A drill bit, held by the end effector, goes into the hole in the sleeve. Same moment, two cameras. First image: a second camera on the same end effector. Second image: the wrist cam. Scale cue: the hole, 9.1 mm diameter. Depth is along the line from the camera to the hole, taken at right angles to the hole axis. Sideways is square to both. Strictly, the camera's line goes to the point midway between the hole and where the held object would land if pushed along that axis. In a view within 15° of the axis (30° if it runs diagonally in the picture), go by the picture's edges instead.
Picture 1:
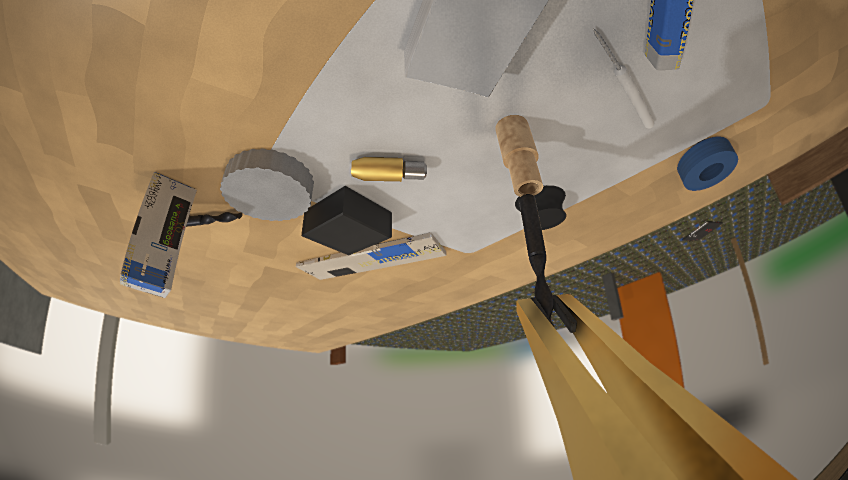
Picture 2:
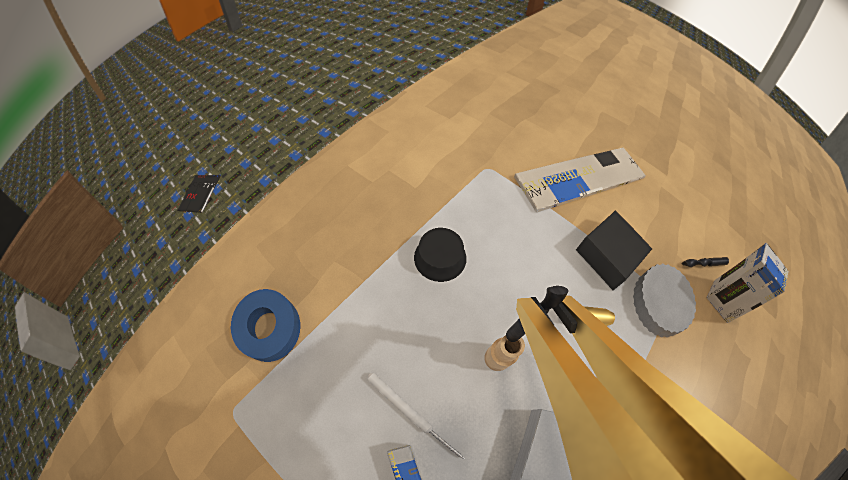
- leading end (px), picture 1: (526,197)
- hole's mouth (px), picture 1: (528,189)
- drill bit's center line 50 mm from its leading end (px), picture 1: (544,298)
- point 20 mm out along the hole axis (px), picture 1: (537,226)
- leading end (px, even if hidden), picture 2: (512,335)
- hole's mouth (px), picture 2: (512,345)
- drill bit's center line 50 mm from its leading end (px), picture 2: (543,305)
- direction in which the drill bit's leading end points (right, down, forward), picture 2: [-0.03, 0.50, 0.87]
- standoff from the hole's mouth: 1.4 mm
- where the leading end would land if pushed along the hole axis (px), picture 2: (512,335)
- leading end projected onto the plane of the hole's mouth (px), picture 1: (526,195)
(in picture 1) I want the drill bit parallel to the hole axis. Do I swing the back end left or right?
right
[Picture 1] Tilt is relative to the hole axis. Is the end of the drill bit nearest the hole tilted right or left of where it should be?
right
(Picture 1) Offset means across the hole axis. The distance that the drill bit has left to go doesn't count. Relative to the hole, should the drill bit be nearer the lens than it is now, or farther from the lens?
Nearer
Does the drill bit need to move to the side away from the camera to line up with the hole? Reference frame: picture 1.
No
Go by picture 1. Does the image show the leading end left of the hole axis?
yes
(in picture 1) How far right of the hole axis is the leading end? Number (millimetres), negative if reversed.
-2.0
